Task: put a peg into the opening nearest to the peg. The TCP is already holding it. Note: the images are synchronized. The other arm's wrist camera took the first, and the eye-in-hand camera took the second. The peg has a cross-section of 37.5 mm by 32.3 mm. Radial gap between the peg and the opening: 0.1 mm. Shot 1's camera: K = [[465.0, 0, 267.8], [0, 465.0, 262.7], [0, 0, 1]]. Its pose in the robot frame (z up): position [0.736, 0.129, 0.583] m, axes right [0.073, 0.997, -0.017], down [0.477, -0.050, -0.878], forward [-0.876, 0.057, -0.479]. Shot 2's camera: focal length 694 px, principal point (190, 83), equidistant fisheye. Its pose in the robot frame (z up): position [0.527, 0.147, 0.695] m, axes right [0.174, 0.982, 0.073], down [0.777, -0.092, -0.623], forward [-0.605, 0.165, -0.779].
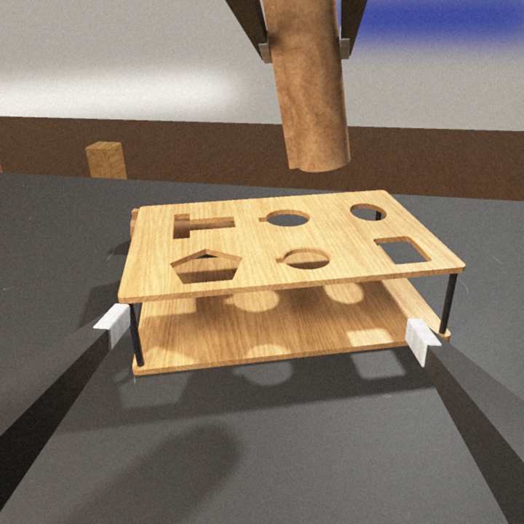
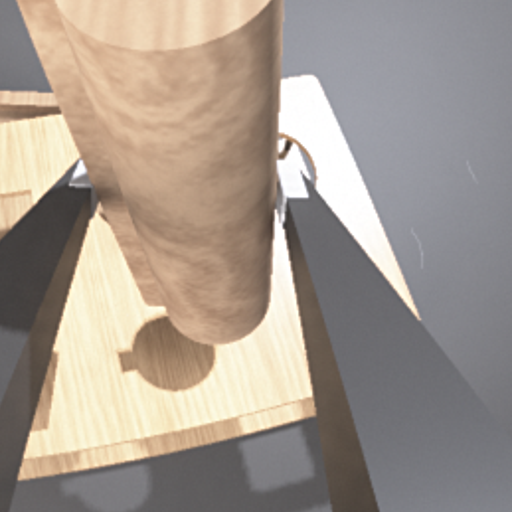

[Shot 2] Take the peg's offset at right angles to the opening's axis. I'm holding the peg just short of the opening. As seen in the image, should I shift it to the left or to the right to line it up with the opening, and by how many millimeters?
To the left, 9.6 mm
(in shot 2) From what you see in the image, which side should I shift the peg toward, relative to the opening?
The left
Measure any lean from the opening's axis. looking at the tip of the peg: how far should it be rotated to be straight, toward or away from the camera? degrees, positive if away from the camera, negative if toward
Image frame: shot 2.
-4°
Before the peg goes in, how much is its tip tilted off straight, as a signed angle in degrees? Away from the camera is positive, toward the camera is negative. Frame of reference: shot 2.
+4°
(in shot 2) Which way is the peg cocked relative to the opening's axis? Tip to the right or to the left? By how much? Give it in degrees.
right, 8°
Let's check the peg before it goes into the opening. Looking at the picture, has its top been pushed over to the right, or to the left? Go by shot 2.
Left
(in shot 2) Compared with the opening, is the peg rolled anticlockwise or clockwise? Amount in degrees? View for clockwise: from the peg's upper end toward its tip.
clockwise, 17°
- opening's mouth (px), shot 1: (306, 257)
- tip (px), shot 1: (324, 162)
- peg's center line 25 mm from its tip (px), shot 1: (319, 122)
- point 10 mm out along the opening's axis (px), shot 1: (306, 244)
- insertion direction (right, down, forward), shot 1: [0.02, 0.88, 0.48]
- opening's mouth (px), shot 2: (174, 350)
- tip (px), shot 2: (217, 293)
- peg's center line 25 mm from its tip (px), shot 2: (212, 263)
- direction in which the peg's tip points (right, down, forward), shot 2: [0.08, 0.59, 0.80]
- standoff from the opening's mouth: 68.2 mm
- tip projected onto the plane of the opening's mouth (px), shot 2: (198, 356)
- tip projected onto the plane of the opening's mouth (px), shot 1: (320, 259)
